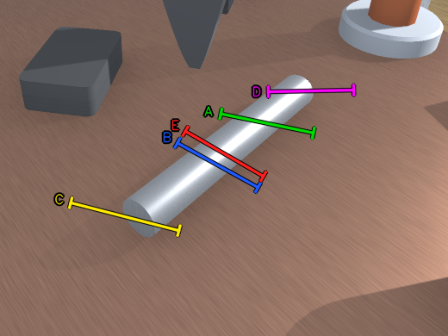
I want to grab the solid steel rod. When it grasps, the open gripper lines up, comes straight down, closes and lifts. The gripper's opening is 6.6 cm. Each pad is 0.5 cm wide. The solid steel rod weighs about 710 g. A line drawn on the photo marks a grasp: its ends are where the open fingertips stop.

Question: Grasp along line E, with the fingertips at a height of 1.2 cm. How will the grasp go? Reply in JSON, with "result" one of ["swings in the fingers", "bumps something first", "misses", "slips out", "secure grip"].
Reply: {"result": "secure grip"}
